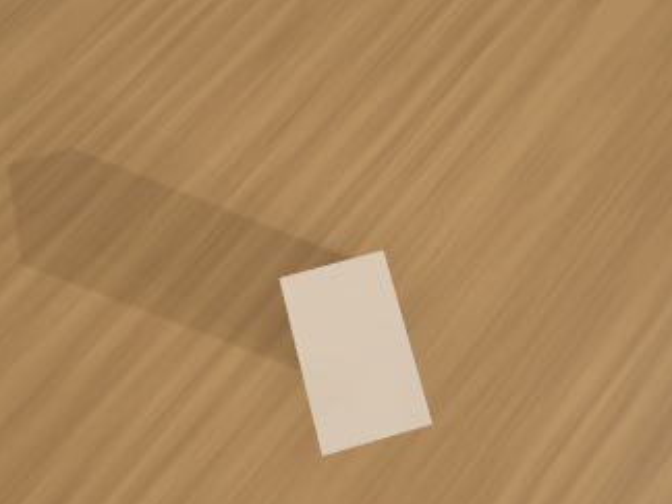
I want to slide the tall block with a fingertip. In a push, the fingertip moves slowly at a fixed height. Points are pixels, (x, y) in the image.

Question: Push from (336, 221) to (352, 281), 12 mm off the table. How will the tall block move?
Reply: It slides, and turns clockwise by about 15° (seen from above).
